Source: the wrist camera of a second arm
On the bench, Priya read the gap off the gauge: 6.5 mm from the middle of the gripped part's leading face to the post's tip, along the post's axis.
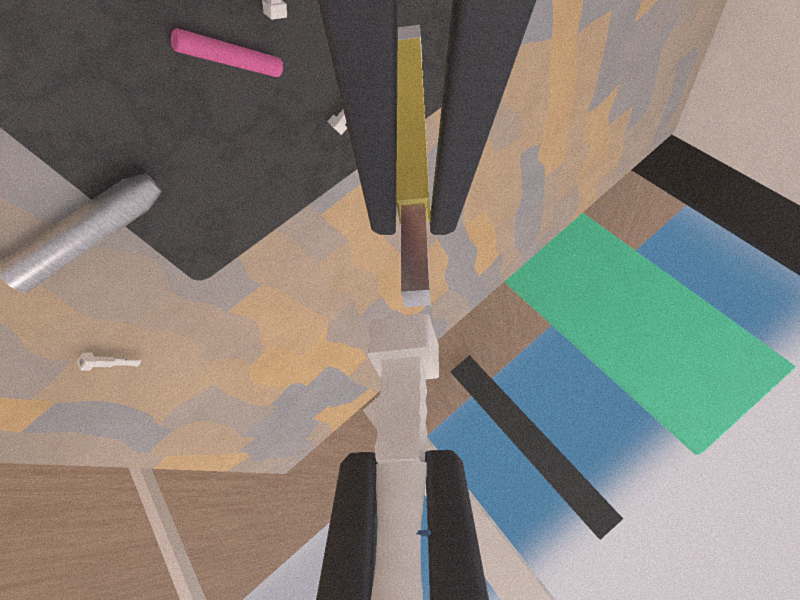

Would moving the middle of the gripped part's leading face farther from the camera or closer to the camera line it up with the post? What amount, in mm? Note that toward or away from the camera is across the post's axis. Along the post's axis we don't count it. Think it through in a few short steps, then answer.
Leading end at (405, 332), post at (416, 298)
Gap along the axis ≈ 6.5 mm
Pushed straight on, it lands at (405, 307)
Its miss has a component of 8.1 px farther from the camera
Scale that way ≈ 2.53 px/mm
Offset = 8.1 / 2.53 = 3.2 mm
Answer: 3.2 mm closer
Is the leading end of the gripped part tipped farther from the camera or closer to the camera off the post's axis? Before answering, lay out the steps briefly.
If it were straight, the gripped part would be seen about 60° from end-on
It's seen about 55° from end-on
Its tail end leans 60 - 55 = 5° closer to the camera, so its leading end points farther from the camera
Answer: farther
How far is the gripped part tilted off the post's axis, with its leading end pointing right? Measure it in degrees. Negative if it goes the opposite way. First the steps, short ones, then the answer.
Leading end at (405, 332)
30 mm back along its center line: (400, 474)
If it were straight, that would be at (407, 478)
The difference has a component of 5.9 px left
At about 5.69 px/mm, that's 5.9 / 5.69 = 1.0 mm
Its tail end leans asin(1.0 / 30) = 2° that way, so its leading end points right
Answer: 2
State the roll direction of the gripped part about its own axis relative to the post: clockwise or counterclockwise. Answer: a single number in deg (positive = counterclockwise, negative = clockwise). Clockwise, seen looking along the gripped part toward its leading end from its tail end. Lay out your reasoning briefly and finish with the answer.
Across its leading end, its midline runs from (377, 335) to (433, 329)
Matched to the post, that would run from (377, 333) to (434, 331)
So it's rolled about 8° counterclockwise
Answer: 8
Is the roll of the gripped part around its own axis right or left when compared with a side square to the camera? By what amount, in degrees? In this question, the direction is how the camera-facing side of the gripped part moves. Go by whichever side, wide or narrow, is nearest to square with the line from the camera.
15° left
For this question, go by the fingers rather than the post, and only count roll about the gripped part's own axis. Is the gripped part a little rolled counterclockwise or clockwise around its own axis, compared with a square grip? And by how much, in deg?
8° counterclockwise
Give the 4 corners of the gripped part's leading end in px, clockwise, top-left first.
(369, 318), (428, 311), (439, 344), (385, 350)
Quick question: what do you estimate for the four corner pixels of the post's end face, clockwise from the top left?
(401, 291), (429, 289), (430, 305), (404, 307)
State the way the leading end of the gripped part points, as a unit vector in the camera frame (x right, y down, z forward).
[0.04, -0.78, 0.63]
